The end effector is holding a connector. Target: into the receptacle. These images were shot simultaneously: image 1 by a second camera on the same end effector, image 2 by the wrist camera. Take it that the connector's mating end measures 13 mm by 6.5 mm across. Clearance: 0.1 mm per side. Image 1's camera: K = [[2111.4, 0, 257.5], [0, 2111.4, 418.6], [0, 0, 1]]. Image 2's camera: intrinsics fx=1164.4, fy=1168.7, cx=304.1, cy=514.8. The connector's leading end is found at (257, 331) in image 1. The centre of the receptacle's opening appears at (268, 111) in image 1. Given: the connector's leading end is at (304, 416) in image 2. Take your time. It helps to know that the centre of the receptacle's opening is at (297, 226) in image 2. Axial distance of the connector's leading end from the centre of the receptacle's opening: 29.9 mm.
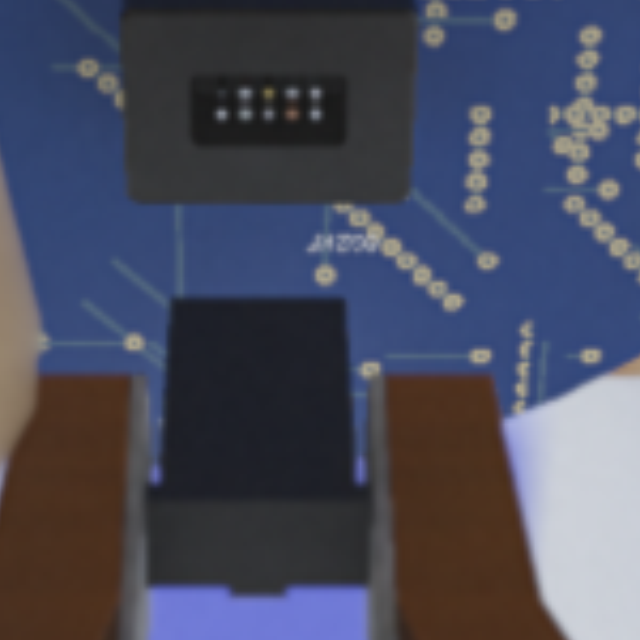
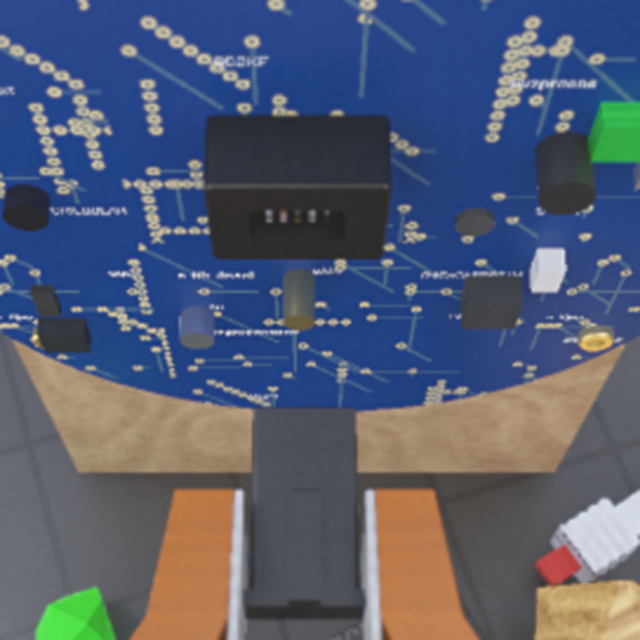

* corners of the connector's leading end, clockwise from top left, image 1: (168, 293), (347, 293), (345, 367), (170, 367)
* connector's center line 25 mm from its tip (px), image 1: (257, 540)
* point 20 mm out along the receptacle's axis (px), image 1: (269, 228)
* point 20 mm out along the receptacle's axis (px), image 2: (297, 357)
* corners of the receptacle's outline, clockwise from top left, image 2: (248, 211), (346, 211), (345, 239), (250, 239)
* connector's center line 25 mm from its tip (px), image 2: (304, 608)
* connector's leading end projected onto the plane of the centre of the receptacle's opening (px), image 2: (304, 213)
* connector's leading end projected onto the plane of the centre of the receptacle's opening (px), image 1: (257, 143)
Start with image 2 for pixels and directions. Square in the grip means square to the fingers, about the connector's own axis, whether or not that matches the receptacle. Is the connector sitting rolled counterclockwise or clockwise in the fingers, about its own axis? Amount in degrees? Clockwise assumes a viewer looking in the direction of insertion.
0°
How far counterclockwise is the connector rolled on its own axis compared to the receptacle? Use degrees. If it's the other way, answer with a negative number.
0
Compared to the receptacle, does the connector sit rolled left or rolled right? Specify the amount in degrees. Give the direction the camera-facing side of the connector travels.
0°
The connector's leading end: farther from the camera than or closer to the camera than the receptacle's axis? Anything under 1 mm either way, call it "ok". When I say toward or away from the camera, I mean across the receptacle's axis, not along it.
closer
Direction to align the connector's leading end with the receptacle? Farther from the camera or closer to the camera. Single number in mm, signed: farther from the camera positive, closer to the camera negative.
+3.0
